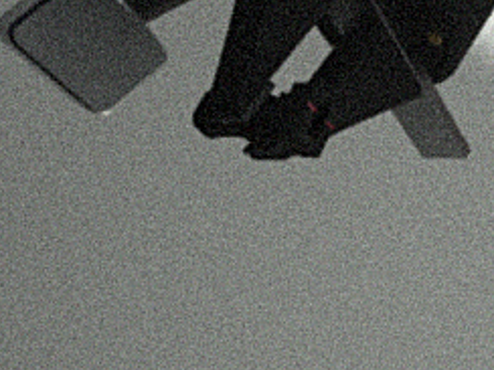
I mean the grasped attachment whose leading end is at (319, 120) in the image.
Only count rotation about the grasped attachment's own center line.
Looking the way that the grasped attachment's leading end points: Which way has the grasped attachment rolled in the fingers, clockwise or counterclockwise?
Clockwise
